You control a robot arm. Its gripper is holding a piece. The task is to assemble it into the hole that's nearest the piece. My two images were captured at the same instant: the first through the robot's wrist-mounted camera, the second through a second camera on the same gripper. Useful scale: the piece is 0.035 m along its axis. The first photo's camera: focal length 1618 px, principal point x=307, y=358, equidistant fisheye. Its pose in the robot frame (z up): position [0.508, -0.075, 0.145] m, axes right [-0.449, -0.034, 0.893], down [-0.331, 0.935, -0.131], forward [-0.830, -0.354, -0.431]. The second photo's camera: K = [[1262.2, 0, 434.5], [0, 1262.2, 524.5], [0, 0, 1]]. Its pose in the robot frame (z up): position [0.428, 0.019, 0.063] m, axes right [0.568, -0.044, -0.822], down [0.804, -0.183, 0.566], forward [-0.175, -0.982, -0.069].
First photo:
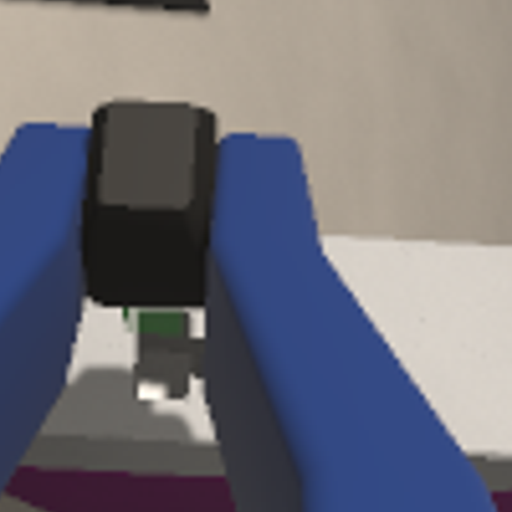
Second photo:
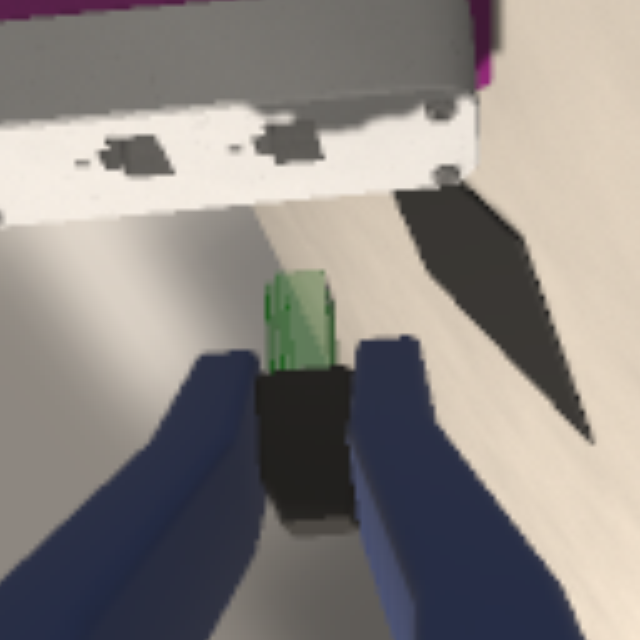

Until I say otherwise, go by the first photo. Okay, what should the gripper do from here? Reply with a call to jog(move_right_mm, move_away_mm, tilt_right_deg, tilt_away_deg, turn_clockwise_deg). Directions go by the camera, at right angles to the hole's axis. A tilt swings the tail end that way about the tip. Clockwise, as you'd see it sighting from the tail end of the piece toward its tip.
jog(0.3, -0.2, 0, 0, 0)
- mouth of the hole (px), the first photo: x=162, y=355
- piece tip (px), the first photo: x=156, y=289
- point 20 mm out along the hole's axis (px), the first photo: x=159, y=297
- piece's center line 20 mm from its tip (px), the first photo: x=152, y=218
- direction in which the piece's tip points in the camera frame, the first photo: [-0.06, 0.35, 0.93]
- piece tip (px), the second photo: x=305, y=285
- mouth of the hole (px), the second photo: x=294, y=142
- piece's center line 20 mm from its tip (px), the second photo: x=313, y=421
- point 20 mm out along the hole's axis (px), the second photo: x=302, y=272
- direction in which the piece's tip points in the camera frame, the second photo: [-0.08, -0.98, 0.19]
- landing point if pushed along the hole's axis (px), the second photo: x=296, y=143
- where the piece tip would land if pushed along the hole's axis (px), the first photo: x=160, y=354
